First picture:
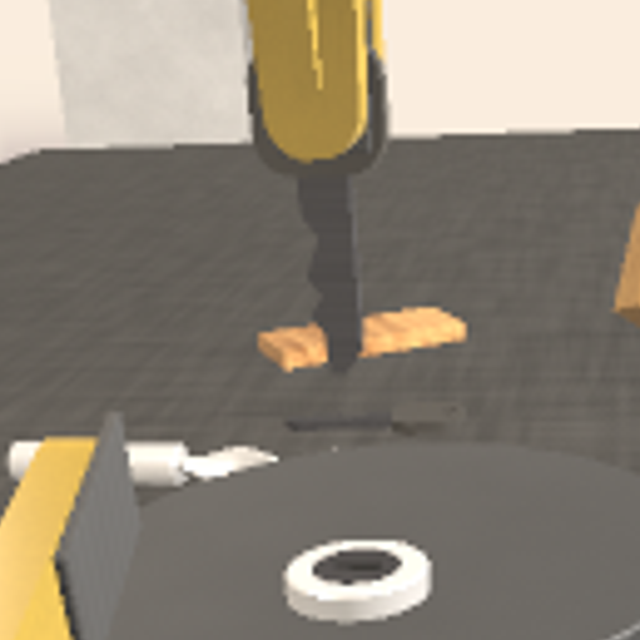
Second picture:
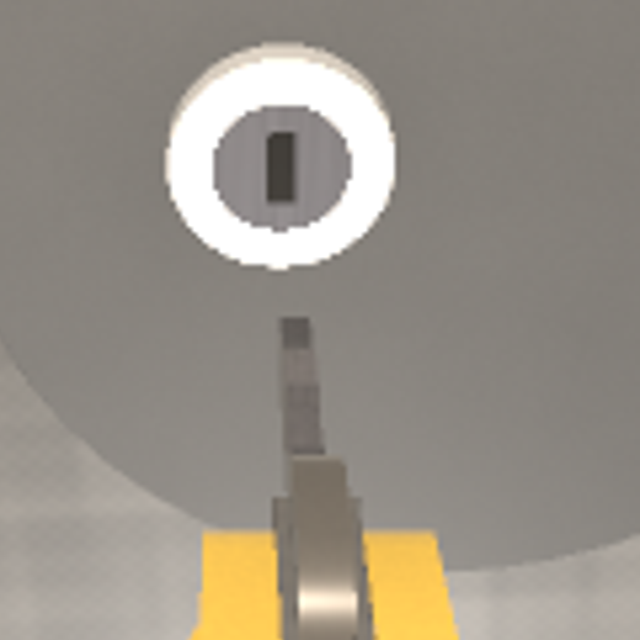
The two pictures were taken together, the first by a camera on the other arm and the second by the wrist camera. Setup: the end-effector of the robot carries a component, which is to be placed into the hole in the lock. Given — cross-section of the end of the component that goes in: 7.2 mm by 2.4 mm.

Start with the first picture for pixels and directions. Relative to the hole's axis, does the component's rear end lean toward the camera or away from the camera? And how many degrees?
0 degrees

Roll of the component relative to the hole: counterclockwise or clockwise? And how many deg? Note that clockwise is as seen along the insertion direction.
0 degrees

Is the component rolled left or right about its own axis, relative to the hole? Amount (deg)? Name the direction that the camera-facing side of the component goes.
0 degrees
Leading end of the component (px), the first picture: (340, 372)
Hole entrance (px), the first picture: (356, 566)
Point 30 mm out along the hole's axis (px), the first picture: (340, 369)
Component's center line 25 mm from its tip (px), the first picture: (326, 195)
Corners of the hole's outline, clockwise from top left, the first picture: (334, 562), (383, 562), (379, 570), (329, 569)
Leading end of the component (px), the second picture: (294, 329)
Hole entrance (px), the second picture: (281, 168)
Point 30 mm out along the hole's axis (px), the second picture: (294, 331)
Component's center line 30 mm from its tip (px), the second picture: (312, 552)
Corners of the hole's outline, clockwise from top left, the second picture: (268, 131), (297, 131), (294, 204), (266, 204)
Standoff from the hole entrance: 30 mm
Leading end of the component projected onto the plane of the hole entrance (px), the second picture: (281, 168)
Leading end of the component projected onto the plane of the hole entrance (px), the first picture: (356, 566)
